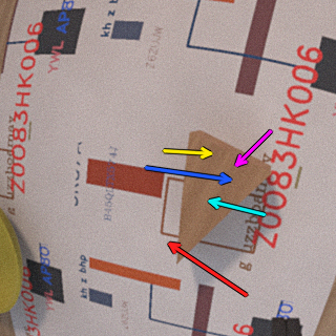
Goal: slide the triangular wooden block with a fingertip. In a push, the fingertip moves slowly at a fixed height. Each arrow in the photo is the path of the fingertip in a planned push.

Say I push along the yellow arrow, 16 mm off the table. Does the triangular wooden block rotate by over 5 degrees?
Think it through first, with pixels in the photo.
The push goes from (164, 150) to (210, 153).
In the photo, it goes mostly right.
The center of mass is at (214, 186).
The push's line passes above the center of mass.
Pushing right, above the center of mass, turns it clockwise.
Answer: Yes.
